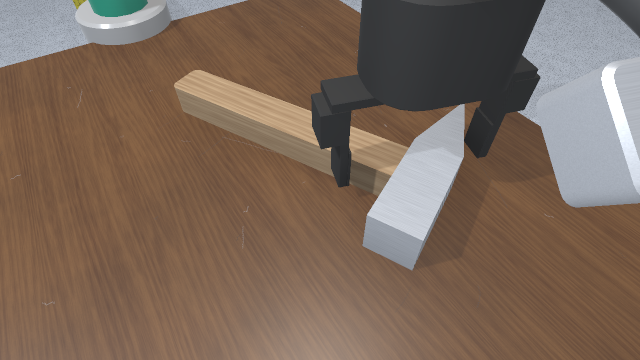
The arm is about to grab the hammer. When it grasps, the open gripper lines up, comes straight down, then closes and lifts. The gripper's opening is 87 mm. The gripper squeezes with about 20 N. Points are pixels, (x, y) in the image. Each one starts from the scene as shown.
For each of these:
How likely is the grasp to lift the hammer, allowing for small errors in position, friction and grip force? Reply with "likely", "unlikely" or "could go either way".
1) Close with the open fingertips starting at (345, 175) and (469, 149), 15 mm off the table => unlikely
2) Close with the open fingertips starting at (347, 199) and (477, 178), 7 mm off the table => could go either way
